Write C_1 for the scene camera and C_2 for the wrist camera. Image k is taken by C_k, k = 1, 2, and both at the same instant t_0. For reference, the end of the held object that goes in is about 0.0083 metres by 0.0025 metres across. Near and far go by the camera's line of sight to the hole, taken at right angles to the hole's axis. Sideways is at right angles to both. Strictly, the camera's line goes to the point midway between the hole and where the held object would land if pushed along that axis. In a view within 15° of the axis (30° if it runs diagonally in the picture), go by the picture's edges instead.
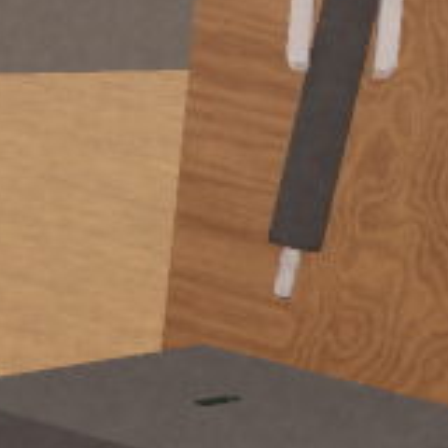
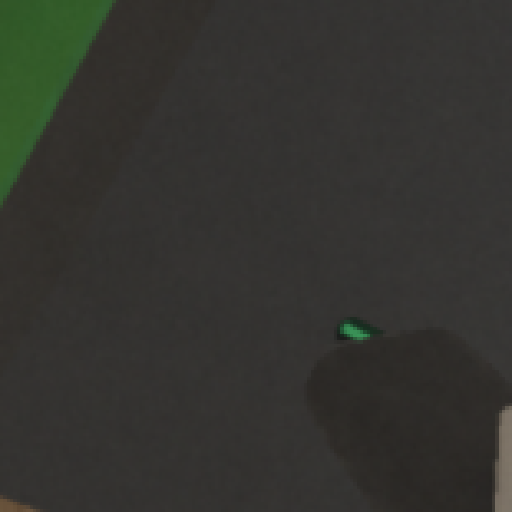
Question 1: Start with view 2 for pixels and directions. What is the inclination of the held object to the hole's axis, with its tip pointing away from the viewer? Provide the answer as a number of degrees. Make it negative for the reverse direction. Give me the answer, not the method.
9

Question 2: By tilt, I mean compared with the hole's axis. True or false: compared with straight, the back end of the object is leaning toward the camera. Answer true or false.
true

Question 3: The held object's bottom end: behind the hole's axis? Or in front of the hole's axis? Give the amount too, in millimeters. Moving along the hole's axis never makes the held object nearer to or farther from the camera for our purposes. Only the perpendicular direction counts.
In front, 9.4 mm

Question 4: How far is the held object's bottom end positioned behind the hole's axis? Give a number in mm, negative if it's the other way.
-9.4
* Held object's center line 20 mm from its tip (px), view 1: (315, 152)
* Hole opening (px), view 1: (217, 400)

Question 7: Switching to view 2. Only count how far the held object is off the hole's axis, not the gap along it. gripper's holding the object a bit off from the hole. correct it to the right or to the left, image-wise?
to the right

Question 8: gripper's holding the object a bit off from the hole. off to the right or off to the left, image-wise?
to the left
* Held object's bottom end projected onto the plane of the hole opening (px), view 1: (272, 395)
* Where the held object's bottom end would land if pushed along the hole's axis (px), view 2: (302, 282)
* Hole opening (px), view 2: (377, 346)
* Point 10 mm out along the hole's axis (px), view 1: (224, 327)

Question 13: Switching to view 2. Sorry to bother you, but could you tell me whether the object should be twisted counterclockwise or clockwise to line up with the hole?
Clockwise
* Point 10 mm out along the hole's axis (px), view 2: (422, 397)
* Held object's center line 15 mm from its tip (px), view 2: (424, 422)
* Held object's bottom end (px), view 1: (282, 295)
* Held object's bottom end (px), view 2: (364, 352)
